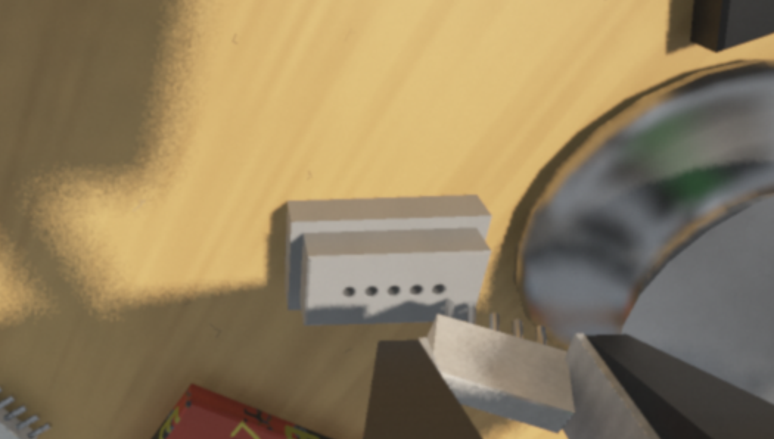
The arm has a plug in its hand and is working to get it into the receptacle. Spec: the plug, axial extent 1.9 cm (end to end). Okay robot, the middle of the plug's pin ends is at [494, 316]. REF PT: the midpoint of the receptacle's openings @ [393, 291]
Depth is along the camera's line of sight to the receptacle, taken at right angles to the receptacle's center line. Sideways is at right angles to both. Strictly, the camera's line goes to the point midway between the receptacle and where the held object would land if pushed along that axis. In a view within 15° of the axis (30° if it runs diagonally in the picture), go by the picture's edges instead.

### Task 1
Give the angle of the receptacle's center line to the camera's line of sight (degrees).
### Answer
38 degrees

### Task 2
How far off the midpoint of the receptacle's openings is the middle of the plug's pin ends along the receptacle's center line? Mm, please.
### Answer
2.8 mm

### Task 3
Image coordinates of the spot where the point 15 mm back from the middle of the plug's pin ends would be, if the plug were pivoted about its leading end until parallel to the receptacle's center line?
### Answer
[532, 382]

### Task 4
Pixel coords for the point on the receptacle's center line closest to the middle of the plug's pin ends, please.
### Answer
[397, 301]

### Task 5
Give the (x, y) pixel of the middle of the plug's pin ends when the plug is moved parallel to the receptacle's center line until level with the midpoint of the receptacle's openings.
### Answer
[488, 305]

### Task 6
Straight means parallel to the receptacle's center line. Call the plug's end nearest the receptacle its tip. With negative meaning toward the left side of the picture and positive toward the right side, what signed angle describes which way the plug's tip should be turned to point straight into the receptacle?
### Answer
-17°

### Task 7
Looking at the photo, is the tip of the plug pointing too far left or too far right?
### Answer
It's pointing too far right.

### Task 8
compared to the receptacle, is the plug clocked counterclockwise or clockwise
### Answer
clockwise

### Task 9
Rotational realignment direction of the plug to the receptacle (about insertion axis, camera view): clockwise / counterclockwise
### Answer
counterclockwise

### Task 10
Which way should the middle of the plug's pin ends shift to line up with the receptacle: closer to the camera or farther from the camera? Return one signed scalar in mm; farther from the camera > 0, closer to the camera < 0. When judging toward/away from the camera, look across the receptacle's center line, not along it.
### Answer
-10.4

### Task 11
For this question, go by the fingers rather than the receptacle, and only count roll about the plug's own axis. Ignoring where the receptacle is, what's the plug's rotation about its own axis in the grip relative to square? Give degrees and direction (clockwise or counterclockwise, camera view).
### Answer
9° clockwise
